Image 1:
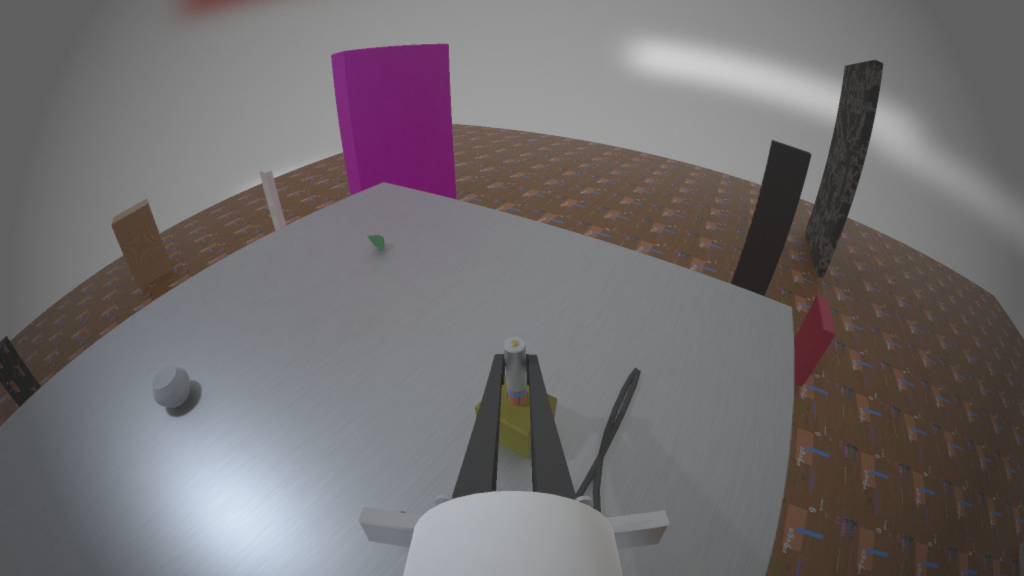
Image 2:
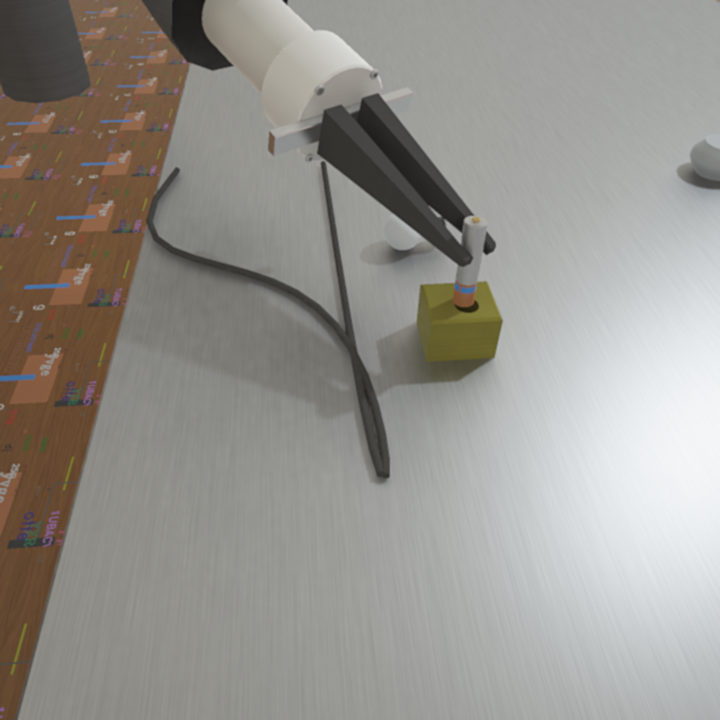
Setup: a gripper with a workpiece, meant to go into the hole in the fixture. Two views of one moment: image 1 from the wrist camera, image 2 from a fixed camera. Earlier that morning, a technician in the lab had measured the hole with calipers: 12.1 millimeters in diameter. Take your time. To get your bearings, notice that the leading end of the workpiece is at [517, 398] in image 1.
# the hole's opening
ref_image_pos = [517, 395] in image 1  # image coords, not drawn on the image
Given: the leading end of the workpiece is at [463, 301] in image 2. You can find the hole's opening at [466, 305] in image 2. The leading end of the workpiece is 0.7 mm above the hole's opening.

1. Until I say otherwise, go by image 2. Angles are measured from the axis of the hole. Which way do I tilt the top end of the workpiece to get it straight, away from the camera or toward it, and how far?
Toward the camera, 3 degrees

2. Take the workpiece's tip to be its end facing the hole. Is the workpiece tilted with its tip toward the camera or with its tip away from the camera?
It's tilted 3° with its tip toward the camera.

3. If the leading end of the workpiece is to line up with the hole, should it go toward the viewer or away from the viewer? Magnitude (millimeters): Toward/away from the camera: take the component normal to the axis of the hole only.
1.7 mm toward

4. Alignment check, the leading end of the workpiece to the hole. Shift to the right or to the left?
Right

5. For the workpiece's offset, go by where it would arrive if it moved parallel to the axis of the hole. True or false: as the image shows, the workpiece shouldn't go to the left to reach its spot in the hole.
True

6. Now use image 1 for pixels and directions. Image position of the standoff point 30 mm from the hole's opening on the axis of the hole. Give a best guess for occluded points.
[518, 359]

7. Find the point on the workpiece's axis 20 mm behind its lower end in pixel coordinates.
[516, 376]

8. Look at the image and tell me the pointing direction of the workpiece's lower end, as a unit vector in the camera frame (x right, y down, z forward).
[0.04, 0.80, 0.60]

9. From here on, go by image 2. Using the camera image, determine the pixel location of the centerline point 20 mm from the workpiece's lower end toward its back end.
[468, 266]

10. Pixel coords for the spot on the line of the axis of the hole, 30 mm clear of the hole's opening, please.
[475, 254]

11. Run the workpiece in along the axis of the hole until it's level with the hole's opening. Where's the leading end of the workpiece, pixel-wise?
[462, 302]

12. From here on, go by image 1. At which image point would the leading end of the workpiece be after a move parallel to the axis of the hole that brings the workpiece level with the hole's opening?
[517, 398]
